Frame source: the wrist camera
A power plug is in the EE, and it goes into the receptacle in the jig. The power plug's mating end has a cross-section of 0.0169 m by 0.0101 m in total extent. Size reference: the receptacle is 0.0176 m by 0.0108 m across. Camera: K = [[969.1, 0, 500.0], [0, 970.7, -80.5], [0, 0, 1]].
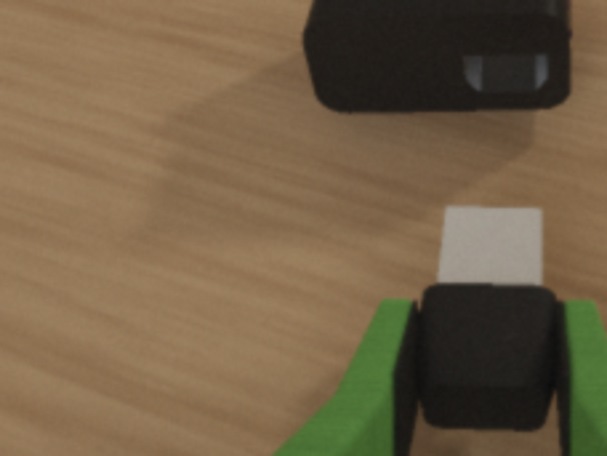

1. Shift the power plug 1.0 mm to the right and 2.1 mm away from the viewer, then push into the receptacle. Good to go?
No. Tilt the power plug's back end 4° away from the viewer, pivoting on its tip. Roll it 3° anticlockwise, as seen from its back end. Then make that move, and push it straight in.

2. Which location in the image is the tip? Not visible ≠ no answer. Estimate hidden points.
(494, 226)

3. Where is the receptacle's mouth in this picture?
(506, 73)

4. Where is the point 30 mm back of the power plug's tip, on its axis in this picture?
(485, 382)

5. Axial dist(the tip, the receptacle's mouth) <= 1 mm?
no

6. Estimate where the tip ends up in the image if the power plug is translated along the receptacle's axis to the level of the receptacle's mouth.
(501, 66)
